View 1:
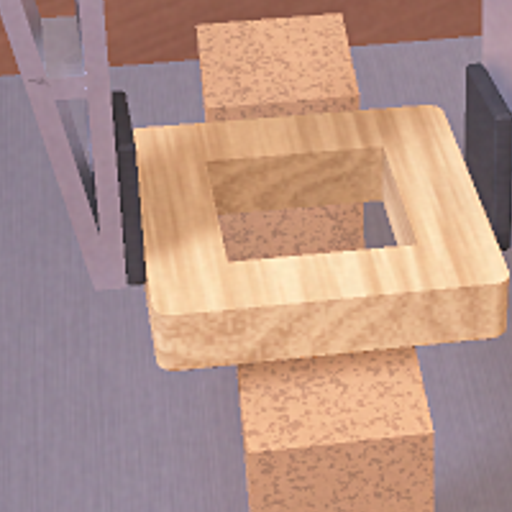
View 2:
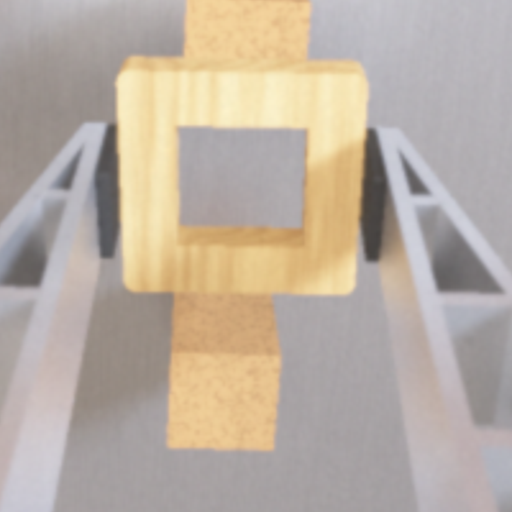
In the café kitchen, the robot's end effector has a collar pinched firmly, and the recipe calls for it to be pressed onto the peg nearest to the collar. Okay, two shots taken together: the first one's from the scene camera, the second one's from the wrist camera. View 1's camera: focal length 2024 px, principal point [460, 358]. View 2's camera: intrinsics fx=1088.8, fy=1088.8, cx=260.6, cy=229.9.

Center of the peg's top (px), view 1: [330, 380]
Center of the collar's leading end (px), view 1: [309, 257]
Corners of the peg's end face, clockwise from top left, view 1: [233, 330], [407, 312], [433, 432], [247, 452]
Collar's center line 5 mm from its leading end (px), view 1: [309, 221]
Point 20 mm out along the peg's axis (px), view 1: [323, 239]
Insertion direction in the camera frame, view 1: [-0.01, 0.74, 0.67]
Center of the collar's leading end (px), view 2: [241, 169]
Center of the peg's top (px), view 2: [245, 60]
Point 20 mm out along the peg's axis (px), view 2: [251, 90]
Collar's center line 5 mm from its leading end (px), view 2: [241, 181]
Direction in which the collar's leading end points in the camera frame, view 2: [-0.01, -0.44, 0.90]
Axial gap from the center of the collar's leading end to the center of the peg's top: 3.4 mm
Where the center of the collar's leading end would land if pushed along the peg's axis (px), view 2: [240, 163]
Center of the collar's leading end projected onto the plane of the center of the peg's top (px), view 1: [310, 279]
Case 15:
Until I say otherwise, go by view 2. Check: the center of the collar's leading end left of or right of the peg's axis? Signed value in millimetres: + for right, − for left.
-3.3
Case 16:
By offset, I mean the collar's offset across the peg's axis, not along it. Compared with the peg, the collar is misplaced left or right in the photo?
Left
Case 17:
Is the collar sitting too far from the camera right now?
Yes
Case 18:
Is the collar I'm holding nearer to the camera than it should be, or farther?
It's farther than it should be.
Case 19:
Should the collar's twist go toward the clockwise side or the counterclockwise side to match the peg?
clockwise
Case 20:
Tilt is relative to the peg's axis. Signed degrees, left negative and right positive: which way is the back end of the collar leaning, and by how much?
-3°
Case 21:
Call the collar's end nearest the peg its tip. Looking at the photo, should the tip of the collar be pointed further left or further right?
It should be pointed further left.
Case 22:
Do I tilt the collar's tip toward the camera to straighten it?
No.
